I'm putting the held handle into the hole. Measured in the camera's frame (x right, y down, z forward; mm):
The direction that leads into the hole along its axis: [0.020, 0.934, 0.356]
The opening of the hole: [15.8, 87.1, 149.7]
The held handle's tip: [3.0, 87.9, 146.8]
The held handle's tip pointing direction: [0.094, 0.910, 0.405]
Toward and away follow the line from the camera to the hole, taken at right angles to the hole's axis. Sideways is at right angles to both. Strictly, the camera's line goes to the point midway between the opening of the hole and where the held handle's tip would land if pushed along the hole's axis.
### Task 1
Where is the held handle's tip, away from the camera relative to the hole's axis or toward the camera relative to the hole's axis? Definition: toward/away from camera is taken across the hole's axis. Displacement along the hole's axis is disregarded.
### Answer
Toward

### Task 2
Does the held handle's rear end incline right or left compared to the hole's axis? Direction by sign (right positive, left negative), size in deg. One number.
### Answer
-4

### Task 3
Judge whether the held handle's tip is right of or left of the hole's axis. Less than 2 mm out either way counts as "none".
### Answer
Left

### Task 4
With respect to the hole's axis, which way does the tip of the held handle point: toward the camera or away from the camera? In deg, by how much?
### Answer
Away, 3°
